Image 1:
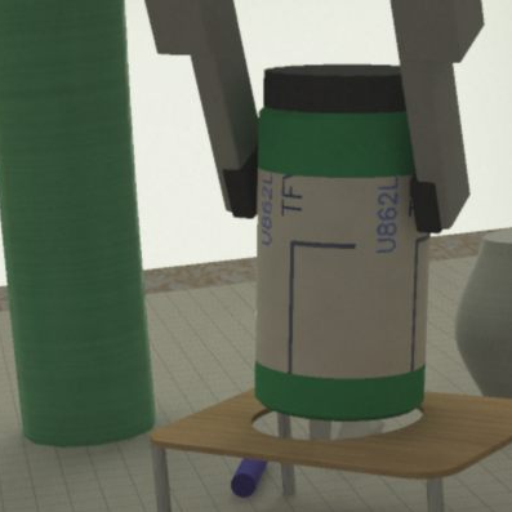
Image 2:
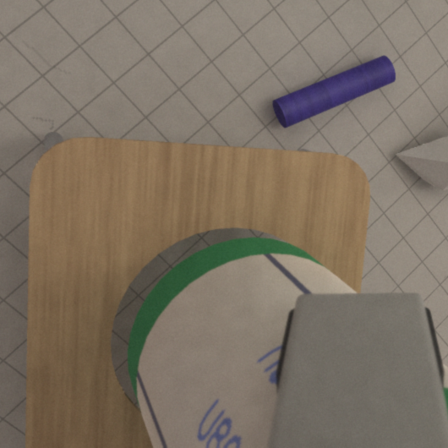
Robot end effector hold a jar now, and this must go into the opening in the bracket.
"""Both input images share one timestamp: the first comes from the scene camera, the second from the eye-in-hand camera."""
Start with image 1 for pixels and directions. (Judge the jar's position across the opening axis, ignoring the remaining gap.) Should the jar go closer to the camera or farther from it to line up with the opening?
Closer
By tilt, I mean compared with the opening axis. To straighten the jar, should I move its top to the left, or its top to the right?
Top to the left
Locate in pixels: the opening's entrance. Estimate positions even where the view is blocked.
(336, 415)
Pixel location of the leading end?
(338, 401)
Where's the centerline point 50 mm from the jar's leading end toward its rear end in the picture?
(342, 259)
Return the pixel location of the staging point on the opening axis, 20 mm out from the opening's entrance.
(332, 360)
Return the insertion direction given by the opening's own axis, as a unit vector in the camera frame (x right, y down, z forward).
[0.10, 0.97, 0.23]
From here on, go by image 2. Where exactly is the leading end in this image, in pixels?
(240, 338)
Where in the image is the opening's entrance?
(227, 334)
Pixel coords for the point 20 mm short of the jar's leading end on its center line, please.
(265, 373)
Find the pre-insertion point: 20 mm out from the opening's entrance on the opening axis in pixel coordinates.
(247, 362)
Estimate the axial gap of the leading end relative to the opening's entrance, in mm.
4.6 mm
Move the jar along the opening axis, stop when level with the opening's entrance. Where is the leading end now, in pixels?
(236, 332)
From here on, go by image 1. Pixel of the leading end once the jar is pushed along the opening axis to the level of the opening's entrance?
(339, 413)
